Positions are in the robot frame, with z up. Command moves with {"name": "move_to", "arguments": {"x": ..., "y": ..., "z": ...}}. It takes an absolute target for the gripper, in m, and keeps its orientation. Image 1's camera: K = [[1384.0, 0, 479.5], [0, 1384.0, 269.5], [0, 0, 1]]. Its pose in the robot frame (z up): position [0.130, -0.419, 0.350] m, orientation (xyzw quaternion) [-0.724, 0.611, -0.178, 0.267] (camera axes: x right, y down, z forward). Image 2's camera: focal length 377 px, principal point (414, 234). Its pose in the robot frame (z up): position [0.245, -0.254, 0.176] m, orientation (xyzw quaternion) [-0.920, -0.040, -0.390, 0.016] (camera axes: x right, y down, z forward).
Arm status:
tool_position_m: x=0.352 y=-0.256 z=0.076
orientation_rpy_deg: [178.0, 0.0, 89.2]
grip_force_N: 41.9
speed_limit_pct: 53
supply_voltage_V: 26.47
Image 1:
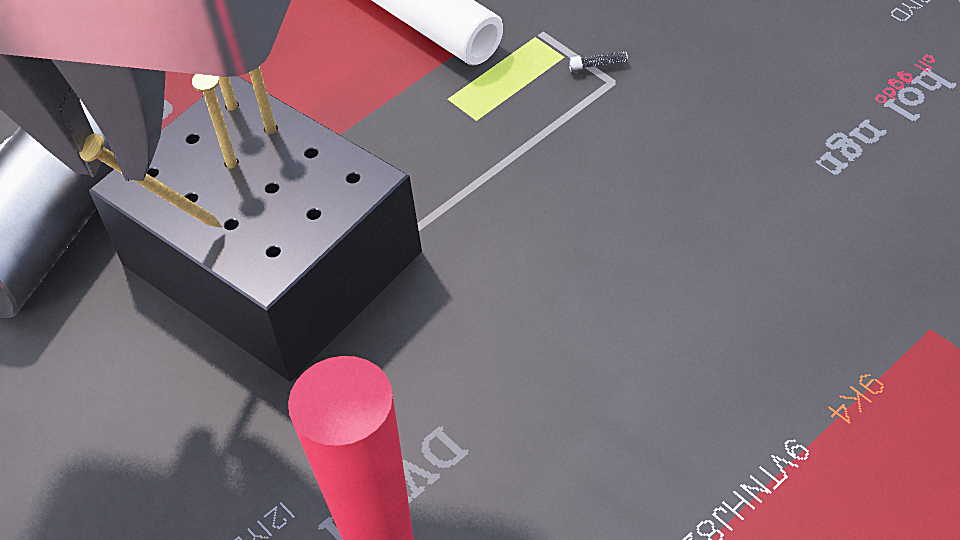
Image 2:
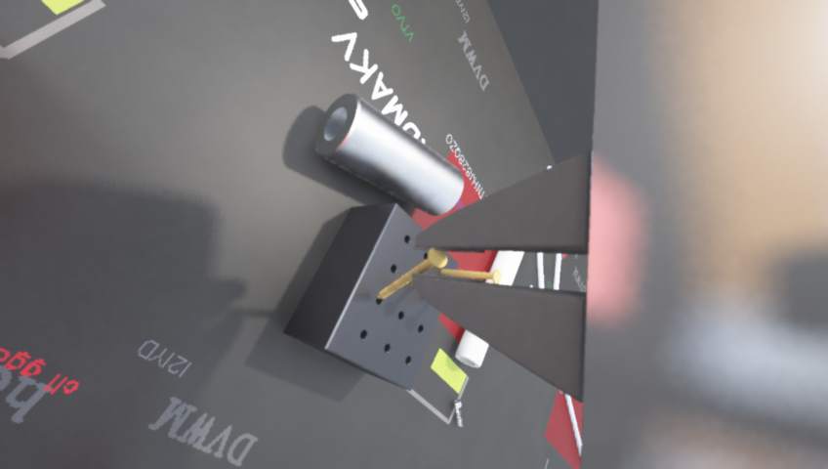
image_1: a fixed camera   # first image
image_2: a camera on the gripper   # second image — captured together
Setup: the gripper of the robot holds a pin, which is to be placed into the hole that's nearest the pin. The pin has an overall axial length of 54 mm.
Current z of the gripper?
0.076
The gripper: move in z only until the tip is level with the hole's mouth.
{"name": "move_to", "arguments": {"x": 0.352, "y": -0.256, "z": 0.074}}
